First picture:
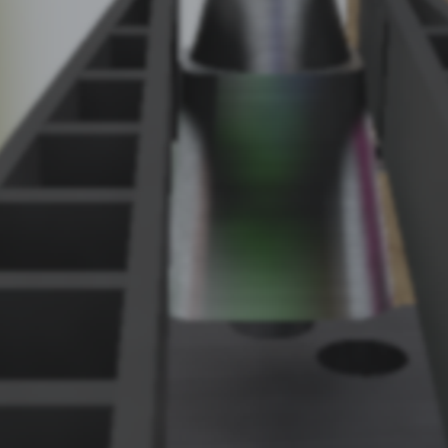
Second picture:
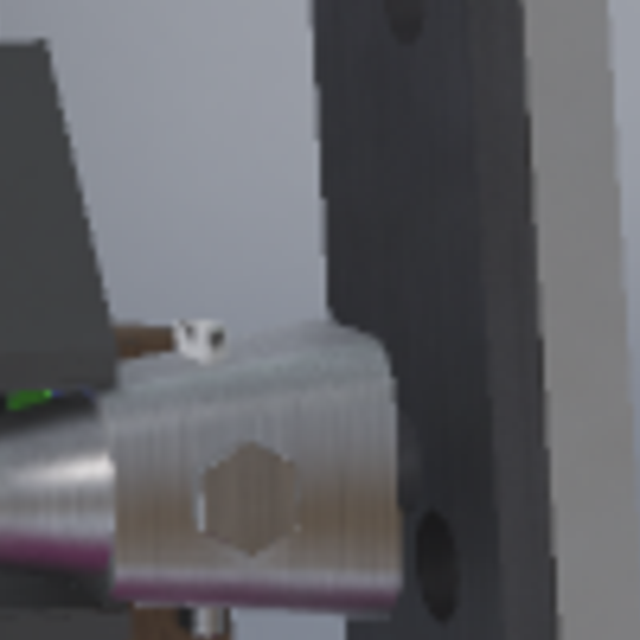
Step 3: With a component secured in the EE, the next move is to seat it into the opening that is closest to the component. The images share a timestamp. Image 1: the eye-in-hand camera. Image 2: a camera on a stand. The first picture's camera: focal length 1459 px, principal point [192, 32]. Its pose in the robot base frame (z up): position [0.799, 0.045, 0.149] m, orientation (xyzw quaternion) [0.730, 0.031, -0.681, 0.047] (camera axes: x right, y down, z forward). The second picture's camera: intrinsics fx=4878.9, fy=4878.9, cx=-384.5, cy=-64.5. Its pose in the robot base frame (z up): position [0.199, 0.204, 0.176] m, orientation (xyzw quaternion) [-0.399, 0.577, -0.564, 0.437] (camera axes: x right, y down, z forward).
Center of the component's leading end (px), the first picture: [271, 322]
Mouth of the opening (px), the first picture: [362, 357]
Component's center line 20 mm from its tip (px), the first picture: [270, 161]
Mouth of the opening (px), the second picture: [437, 566]
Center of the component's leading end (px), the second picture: [401, 462]
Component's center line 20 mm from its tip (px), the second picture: [206, 477]
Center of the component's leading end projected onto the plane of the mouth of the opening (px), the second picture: [439, 459]
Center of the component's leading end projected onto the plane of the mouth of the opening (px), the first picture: [271, 353]
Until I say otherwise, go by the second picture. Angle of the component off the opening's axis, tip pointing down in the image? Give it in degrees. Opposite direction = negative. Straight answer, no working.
0
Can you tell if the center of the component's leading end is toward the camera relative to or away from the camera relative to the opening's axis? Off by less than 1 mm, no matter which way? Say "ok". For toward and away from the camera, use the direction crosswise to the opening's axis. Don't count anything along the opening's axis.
Toward
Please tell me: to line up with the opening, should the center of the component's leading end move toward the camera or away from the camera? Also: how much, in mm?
3 mm away
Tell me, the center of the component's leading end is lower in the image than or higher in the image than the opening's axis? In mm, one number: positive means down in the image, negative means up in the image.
-10
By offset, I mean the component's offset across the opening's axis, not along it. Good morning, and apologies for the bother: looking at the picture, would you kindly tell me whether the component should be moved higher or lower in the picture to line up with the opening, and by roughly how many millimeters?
Lower, by 10 mm
